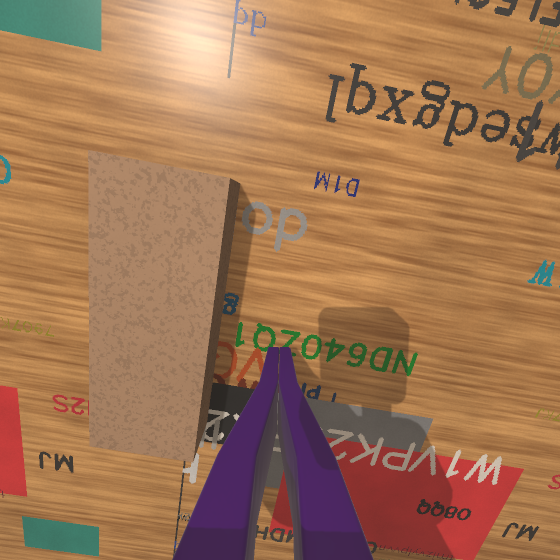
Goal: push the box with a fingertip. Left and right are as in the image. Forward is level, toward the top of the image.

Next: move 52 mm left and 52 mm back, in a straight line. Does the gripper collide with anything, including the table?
Yes.
